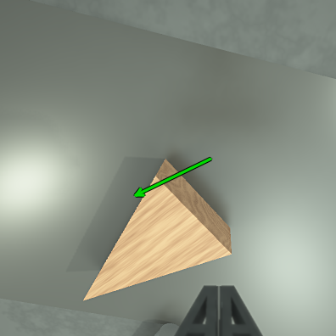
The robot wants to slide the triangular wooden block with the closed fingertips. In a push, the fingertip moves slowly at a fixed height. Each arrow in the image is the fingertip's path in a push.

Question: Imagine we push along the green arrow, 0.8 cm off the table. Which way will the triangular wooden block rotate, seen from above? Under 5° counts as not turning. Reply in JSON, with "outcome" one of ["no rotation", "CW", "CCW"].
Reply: {"outcome": "CCW"}
